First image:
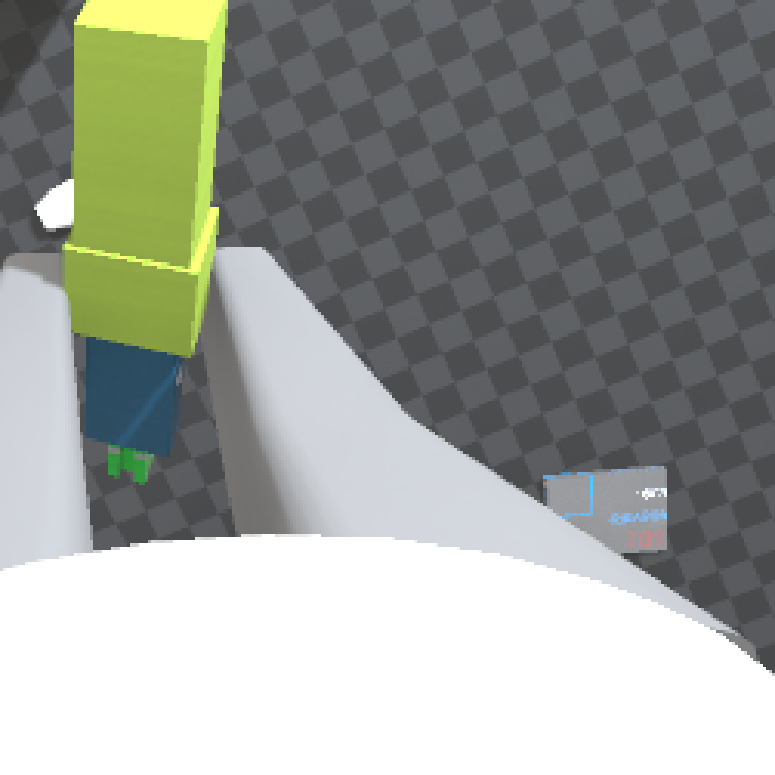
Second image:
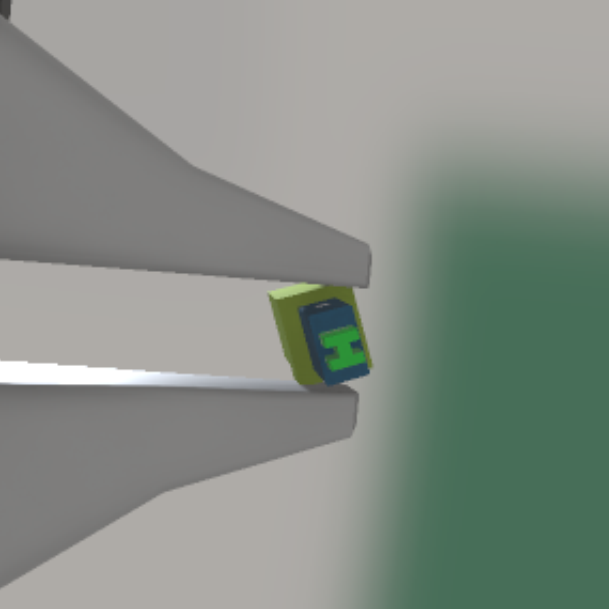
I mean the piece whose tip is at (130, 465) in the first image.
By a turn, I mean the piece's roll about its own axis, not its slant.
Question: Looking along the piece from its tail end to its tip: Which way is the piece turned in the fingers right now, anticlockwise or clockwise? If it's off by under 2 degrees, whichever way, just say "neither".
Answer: Clockwise
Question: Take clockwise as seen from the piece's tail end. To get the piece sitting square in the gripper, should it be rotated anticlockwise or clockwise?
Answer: Anticlockwise
